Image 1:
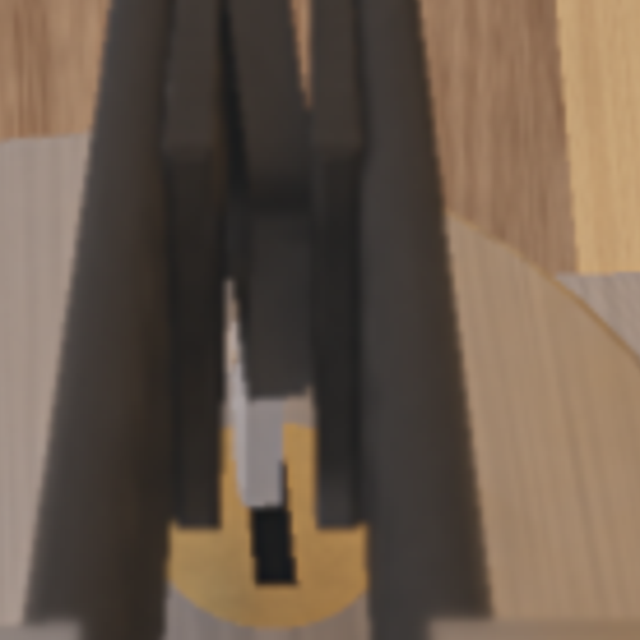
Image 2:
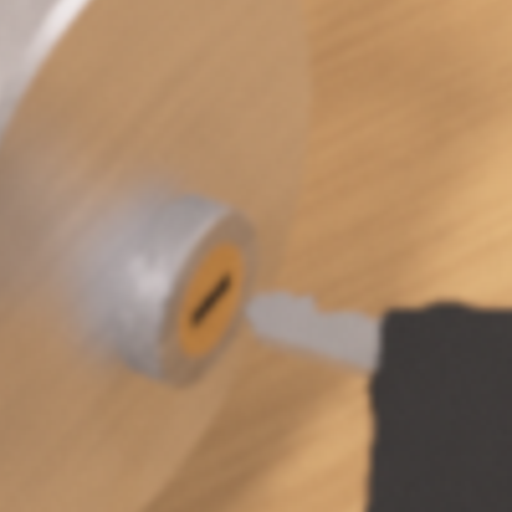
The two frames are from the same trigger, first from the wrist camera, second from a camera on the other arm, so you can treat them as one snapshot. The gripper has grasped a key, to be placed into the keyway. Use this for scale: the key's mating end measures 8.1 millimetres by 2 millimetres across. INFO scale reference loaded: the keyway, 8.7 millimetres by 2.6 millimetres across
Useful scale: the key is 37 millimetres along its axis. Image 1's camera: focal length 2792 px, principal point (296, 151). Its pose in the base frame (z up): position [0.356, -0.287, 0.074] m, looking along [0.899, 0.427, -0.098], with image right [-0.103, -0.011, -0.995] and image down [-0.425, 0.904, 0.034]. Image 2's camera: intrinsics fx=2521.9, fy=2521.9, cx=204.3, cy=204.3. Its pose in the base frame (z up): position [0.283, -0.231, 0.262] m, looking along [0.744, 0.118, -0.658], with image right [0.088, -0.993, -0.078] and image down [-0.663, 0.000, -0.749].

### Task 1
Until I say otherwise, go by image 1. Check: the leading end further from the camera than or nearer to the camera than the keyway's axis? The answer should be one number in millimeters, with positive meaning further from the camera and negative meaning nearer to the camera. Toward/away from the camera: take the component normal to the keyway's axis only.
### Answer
0
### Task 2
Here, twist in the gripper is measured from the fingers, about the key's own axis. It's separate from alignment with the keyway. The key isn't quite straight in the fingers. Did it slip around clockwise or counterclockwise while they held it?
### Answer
It slipped around counterclockwise, 5 degrees.
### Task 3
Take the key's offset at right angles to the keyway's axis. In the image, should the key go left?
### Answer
No
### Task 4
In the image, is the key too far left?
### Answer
Yes
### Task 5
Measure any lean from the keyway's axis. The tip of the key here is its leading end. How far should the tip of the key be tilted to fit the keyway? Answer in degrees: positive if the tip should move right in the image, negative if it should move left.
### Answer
-2°
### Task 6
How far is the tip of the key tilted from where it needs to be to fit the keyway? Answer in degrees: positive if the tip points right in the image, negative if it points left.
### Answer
+2°
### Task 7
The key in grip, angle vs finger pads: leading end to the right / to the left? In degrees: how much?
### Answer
2° left
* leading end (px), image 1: (254, 473)
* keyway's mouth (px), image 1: (270, 522)
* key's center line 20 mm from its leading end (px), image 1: (260, 262)
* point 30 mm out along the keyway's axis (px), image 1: (299, 219)
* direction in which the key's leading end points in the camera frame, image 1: [-0.03, 0.64, 0.77]
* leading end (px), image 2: (251, 307)
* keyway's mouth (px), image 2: (211, 299)
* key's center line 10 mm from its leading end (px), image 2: (328, 332)
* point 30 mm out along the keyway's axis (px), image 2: (439, 384)
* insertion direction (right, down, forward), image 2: [-0.85, -0.30, 0.44]
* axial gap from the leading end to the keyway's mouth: 6 mm
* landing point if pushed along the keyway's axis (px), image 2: (210, 292)
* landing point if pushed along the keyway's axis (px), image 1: (250, 523)
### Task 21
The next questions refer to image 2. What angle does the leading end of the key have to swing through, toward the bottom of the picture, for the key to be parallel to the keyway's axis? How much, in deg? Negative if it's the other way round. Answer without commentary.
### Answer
-2
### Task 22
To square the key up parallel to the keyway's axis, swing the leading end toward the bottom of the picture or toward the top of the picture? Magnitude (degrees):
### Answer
2° up
